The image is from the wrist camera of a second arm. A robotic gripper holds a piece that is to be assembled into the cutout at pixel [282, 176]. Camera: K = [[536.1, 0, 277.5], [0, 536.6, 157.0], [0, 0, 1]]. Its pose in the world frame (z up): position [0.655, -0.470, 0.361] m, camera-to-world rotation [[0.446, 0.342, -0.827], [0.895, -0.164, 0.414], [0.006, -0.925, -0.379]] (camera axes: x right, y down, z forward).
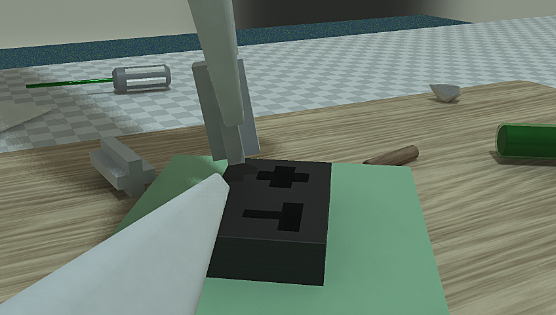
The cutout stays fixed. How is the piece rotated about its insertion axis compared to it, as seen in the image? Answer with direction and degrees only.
counterclockwise 10.7 degrees
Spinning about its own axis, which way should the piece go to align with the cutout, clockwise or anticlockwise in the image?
It should go clockwise.
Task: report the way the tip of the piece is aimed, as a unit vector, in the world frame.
[0.02, 0.17, -0.99]
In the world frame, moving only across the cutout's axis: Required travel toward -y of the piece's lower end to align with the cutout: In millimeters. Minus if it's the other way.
-16.8
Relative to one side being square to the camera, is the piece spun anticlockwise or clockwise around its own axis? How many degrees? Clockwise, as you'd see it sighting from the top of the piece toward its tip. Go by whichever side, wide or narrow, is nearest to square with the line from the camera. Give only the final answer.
Clockwise, 5.0°
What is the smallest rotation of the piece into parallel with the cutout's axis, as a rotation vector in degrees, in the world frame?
[-10, 1, 0]
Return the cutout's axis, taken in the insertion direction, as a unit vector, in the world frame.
[0.00, 0.00, -1.00]
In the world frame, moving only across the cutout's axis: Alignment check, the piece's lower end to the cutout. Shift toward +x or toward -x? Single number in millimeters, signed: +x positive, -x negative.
10.7
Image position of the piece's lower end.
(236, 153)
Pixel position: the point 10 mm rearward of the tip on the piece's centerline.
(232, 132)
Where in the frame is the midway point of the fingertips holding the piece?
(235, 112)
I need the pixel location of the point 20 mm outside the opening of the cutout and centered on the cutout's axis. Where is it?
(283, 132)
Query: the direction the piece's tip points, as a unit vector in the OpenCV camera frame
[0.15, 0.89, 0.43]
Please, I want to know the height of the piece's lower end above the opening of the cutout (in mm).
9.5 mm
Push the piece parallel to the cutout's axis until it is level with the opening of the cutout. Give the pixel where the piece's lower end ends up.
(237, 174)
